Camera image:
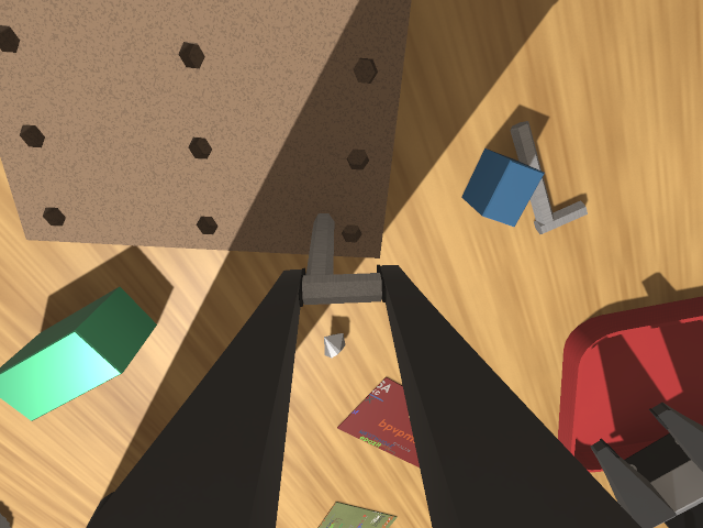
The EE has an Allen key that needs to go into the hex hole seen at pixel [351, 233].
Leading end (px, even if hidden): (324, 221)
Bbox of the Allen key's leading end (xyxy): [315, 214, 332, 228]
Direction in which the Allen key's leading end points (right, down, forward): [-0.03, -0.48, 0.88]
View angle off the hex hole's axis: 21°
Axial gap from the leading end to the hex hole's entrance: 0.3 mm
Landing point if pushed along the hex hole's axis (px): (324, 221)
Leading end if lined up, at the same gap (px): (351, 234)
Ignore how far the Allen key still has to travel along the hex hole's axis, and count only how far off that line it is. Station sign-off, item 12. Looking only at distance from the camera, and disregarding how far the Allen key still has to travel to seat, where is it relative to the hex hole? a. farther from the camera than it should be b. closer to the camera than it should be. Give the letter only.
b
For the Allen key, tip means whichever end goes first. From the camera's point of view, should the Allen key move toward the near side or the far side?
Toward the far side.
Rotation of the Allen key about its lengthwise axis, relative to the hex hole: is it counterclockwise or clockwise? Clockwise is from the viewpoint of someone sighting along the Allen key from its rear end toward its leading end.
Counterclockwise
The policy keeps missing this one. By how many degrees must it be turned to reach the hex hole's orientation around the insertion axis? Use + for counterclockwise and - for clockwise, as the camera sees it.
-6°
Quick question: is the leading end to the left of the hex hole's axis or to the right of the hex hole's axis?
Left
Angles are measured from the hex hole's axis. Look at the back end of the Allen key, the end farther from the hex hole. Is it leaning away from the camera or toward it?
Away
